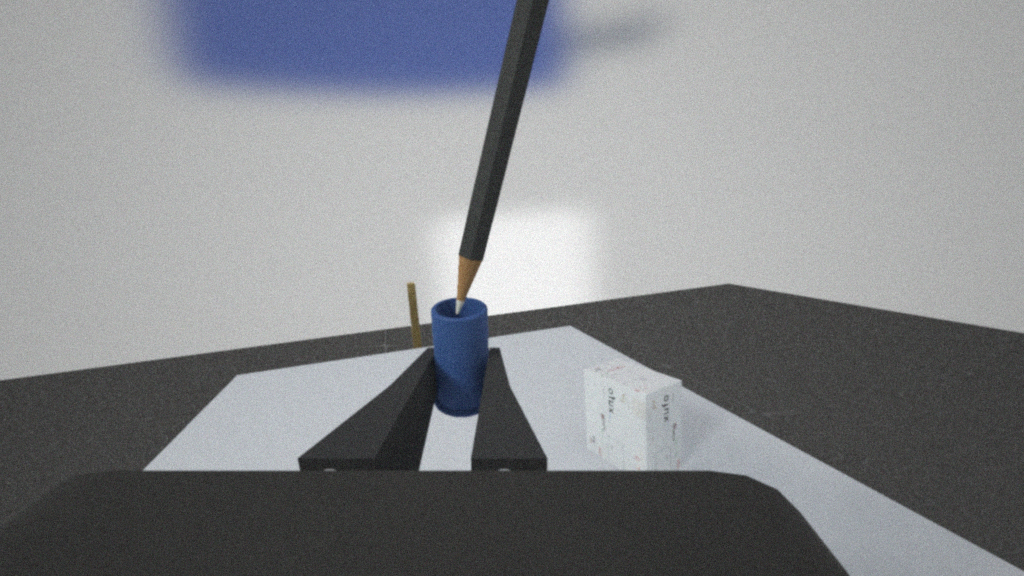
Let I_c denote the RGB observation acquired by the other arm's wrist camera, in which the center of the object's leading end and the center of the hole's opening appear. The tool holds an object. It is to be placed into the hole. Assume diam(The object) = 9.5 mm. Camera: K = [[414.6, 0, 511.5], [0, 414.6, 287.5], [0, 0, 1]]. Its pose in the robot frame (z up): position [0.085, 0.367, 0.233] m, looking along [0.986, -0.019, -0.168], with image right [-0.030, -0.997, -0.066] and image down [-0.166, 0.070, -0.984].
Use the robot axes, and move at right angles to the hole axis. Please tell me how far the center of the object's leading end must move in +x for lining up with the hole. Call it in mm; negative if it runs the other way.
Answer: 5

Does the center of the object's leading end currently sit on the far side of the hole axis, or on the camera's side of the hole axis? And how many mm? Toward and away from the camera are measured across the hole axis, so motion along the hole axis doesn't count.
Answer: Camera's side, 5 mm

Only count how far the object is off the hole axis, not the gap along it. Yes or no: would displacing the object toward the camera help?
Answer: No

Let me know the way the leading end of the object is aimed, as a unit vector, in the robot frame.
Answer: [0.18, 0.31, -0.93]

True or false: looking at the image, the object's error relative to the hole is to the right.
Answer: False

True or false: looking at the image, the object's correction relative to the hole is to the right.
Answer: True

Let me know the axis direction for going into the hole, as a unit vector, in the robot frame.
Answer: [0.21, 0.06, -0.98]

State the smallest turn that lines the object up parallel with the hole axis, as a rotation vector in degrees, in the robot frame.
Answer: [-15, -1, -3]

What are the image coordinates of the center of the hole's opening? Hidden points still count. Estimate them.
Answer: (459, 307)

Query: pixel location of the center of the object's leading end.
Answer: (457, 313)

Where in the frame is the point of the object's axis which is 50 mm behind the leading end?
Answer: (492, 166)

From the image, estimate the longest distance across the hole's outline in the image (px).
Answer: 48 px

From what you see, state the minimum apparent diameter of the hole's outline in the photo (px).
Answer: 20 px

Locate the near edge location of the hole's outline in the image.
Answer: (460, 317)

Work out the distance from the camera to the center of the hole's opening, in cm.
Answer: 14.8 cm

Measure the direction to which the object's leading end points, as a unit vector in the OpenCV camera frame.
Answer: [-0.26, 0.91, 0.33]

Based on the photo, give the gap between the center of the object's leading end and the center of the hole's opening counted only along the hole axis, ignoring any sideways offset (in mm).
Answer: 0 mm

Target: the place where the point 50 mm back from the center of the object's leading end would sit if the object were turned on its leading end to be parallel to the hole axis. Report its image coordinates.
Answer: (449, 160)

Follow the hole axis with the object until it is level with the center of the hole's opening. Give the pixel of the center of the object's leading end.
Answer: (457, 314)
